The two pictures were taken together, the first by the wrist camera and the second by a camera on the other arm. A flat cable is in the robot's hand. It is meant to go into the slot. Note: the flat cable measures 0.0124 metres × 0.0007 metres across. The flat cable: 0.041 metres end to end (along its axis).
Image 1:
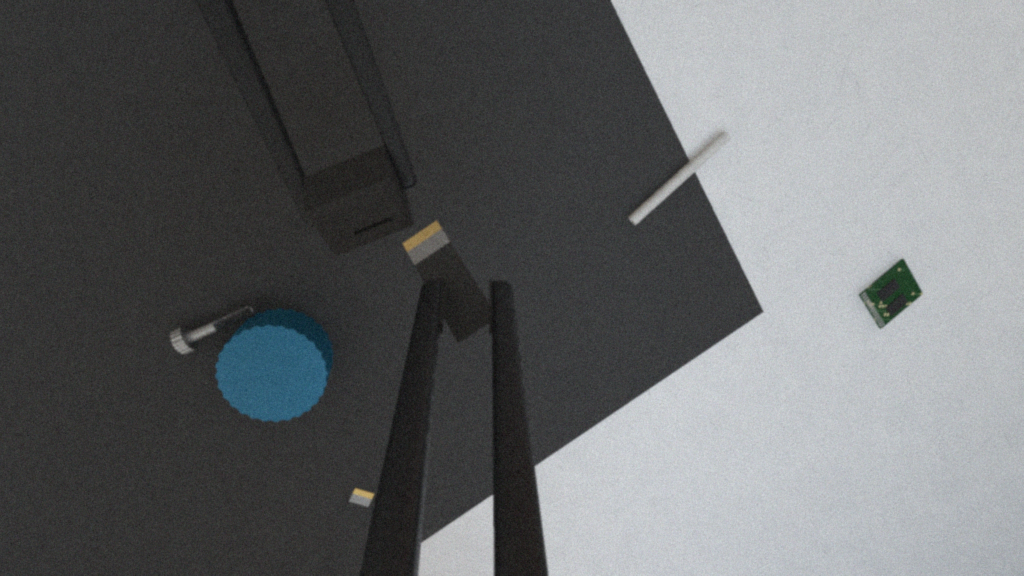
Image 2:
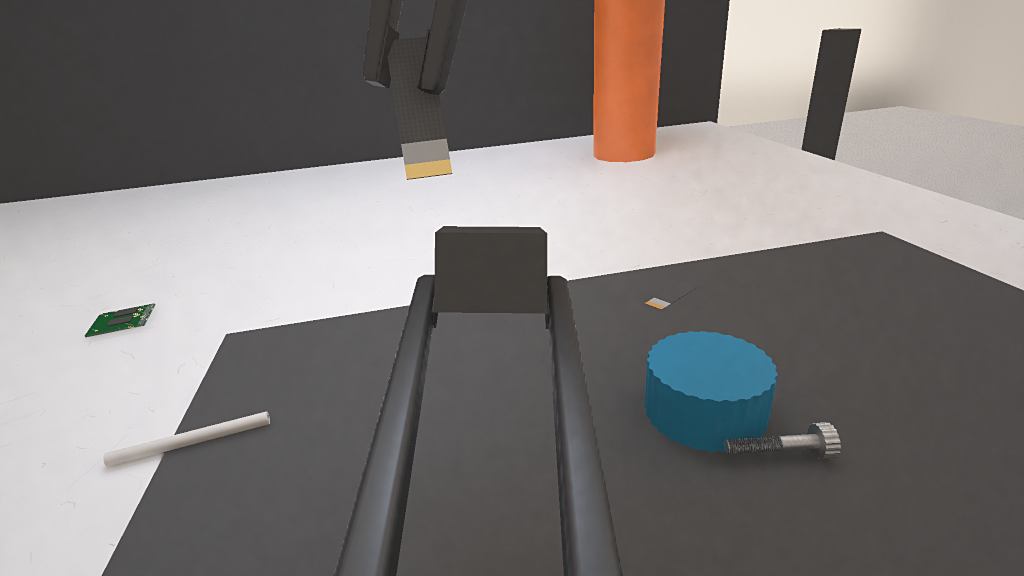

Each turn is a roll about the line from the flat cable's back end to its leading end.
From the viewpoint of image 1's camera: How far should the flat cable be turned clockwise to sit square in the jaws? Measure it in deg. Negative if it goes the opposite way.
23
